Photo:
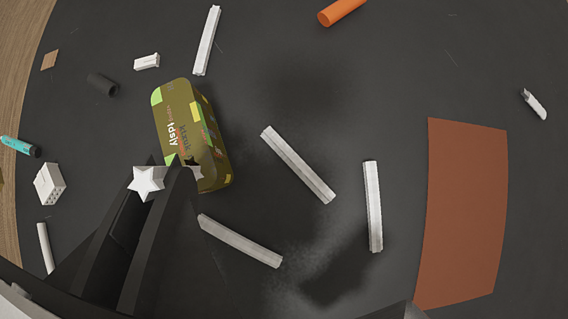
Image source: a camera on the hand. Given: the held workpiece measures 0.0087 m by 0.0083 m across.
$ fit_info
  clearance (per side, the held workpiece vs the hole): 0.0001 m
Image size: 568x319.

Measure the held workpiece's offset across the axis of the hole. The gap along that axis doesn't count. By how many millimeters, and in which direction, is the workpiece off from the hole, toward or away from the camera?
5.7 mm toward the camera

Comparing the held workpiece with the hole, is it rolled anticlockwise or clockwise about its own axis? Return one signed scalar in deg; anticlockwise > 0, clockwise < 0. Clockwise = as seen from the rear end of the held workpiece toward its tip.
-21

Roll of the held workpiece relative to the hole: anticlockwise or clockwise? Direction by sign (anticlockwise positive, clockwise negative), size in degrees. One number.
-21

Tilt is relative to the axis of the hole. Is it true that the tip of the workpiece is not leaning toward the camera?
Yes

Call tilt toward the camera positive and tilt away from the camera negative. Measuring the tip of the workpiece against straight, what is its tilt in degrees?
-9°

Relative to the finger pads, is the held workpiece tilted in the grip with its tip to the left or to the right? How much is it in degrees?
Left, 8°

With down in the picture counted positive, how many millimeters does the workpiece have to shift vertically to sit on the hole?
-3.9 mm

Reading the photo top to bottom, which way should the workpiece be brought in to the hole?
Toward the top

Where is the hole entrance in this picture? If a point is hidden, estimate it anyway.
(190, 164)

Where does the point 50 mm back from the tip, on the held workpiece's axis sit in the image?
(155, 180)

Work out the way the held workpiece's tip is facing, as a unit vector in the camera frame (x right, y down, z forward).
[-0.15, 0.04, 0.99]

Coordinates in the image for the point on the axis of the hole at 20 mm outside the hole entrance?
(173, 161)

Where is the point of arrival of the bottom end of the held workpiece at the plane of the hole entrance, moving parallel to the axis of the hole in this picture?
(200, 174)

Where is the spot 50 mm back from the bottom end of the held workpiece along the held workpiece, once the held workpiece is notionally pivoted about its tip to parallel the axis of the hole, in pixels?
(131, 168)

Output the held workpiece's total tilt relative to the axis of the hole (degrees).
9°
